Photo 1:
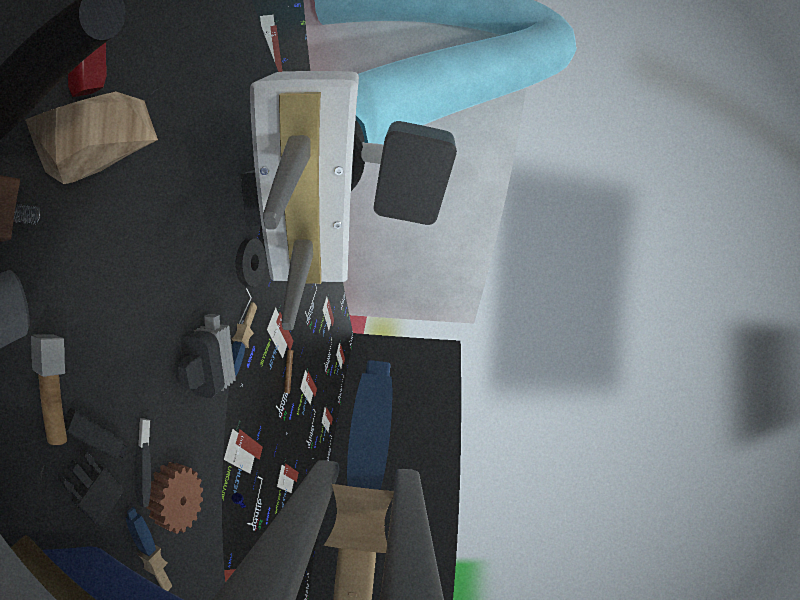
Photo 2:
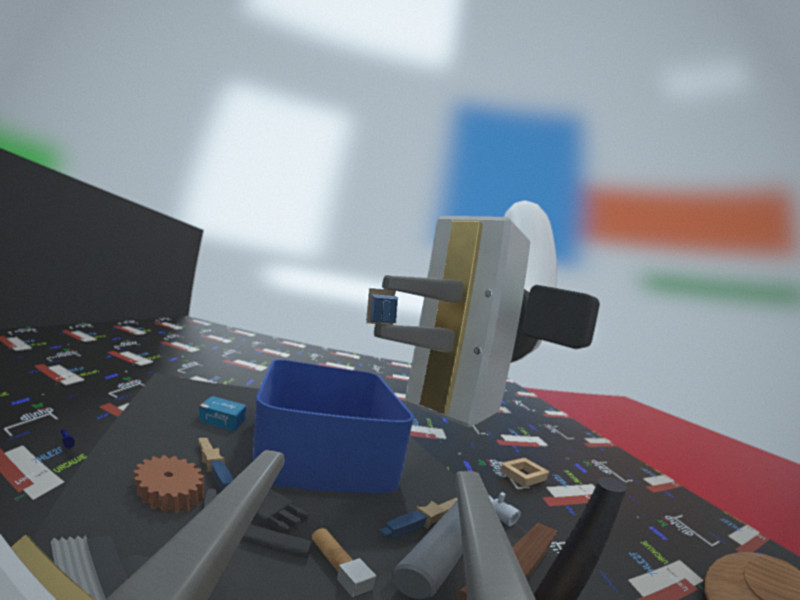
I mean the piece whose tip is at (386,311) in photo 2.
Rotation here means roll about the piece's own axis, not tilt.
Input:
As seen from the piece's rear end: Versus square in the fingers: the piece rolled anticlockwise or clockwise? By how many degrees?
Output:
5° clockwise
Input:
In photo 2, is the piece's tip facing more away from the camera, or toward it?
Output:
toward
